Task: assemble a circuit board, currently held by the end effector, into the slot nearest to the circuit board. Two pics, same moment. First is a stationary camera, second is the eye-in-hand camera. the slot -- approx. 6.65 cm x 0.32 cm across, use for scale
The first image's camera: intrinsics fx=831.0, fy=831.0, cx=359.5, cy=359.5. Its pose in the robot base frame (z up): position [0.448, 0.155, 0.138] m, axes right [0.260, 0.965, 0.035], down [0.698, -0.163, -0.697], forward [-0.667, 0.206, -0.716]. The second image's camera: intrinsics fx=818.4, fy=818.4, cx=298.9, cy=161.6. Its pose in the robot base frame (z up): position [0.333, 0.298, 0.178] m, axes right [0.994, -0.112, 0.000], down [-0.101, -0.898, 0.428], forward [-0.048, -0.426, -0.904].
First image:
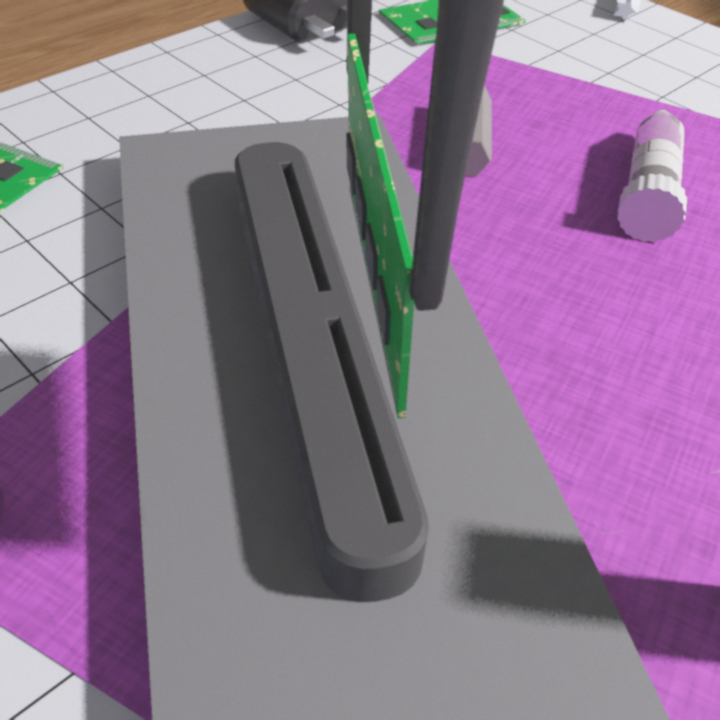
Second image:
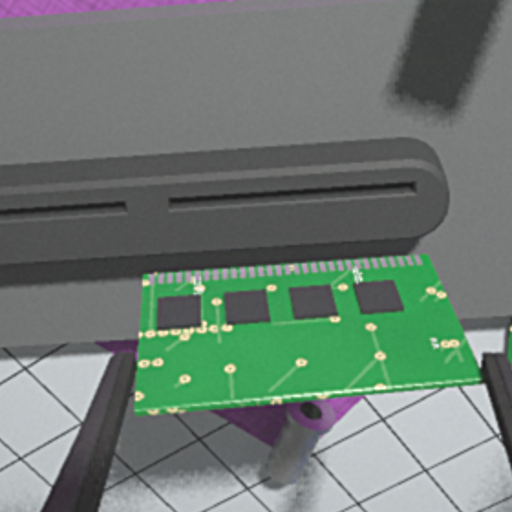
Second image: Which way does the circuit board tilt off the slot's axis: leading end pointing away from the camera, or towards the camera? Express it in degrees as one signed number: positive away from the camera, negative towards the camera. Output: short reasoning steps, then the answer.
Leading end at (288, 266)
30 mm back along its center line: (306, 356)
If it were straight, that would be at (286, 350)
The difference has a component of 6.8 px away from the camera
At about 4.13 px/mm, that's 6.8 / 4.13 = 1.6 mm
Its rear end leans asin(1.6 / 30) = 3° that way, so its leading end points towards the camera
So: -3
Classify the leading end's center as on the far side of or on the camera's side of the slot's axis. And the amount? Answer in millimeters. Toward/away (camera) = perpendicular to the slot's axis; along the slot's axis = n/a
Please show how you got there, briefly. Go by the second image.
The second image: leading end at (288, 266), slot at (291, 196)
The first image: leading end at (374, 292), slot at (360, 408)
Let g be the gap along the axis, d the offset away from the second image's camera, and s the offset to the right in the second image
s ≈ -0.3 mm
In the second image it looks 15.8 mm out along the axis: 0.47 g + 0.88 d = 15.8
In the first image it looks 25.0 mm out along the axis: 0.66 g - 0.13 d - 0.74 s = 25.0
Solving: g = 37.2 mm, d = -1.9 mm
So: camera's side, 1.9 mm
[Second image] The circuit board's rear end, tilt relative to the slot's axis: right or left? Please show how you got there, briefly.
Leading end at (288, 266)
30 mm back along its center line: (306, 356)
If it were straight, that would be at (286, 350)
The difference has a component of 19.7 px right
At about 5.14 px/mm, that's 19.7 / 5.14 = 3.8 mm
Its rear end leans asin(3.8 / 30) = 7° that way, so its leading end points left
So: right
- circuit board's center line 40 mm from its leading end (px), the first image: (377, 142)
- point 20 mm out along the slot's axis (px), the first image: (363, 351)
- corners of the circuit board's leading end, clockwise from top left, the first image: (350, 194), (356, 193), (404, 413), (396, 414)
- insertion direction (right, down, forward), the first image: [-0.04, 0.70, 0.72]
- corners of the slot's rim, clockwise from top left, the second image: (167, 199), (414, 183), (414, 193), (169, 210)
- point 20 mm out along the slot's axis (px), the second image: (290, 234)
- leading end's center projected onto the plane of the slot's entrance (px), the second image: (290, 190)
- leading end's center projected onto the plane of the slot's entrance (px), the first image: (367, 407)
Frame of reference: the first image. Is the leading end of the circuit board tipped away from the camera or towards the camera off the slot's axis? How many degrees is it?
away, 8°
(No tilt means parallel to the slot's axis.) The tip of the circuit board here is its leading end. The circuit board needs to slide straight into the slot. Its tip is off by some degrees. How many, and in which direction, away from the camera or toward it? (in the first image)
8 degrees, away from the camera.
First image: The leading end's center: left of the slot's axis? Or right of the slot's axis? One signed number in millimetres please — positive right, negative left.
1.7
